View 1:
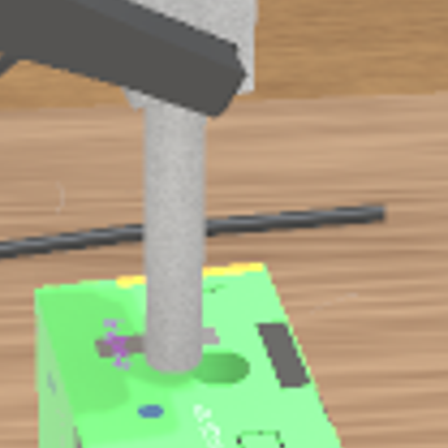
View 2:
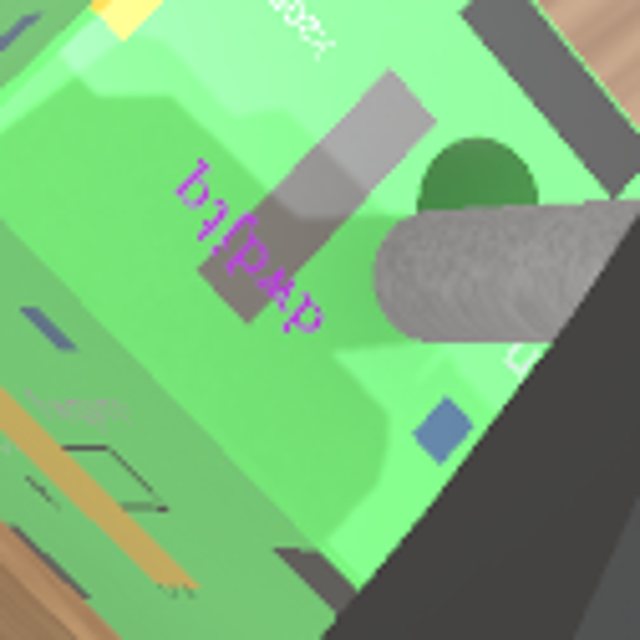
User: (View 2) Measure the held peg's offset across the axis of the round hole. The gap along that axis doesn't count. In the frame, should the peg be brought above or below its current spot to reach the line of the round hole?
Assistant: Above

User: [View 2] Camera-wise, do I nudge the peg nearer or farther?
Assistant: farther
